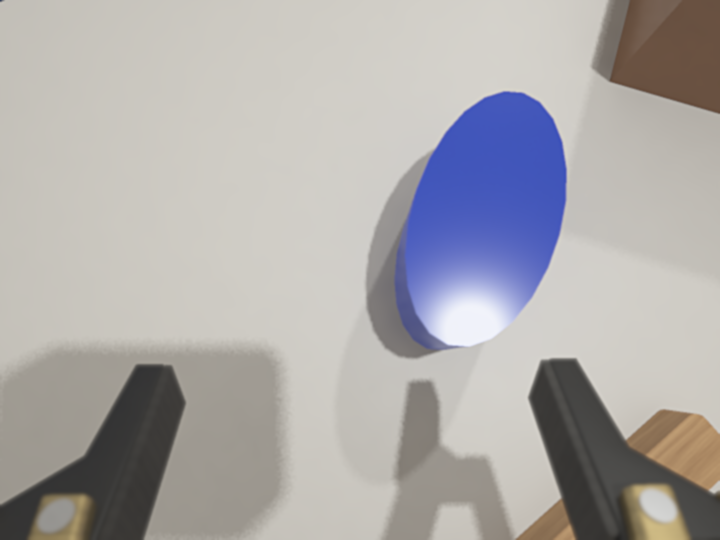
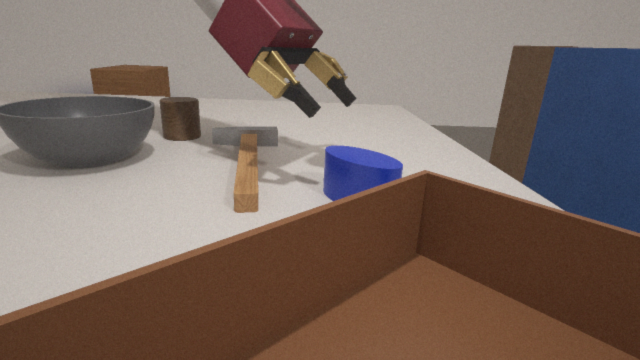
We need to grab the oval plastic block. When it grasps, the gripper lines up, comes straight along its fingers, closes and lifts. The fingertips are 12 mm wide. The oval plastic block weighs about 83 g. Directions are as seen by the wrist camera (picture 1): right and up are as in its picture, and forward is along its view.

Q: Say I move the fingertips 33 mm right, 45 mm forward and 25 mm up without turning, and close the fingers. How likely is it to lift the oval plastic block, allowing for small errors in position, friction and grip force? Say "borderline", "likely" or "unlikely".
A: likely

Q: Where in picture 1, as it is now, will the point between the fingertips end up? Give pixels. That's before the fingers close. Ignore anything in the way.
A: (474, 258)
